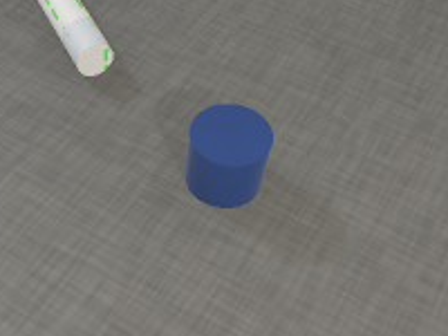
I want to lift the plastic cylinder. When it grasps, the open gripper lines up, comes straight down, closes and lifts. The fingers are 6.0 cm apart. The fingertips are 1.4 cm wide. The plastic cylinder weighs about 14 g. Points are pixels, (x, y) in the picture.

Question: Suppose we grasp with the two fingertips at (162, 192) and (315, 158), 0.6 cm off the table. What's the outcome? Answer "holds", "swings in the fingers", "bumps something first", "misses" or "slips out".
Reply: holds
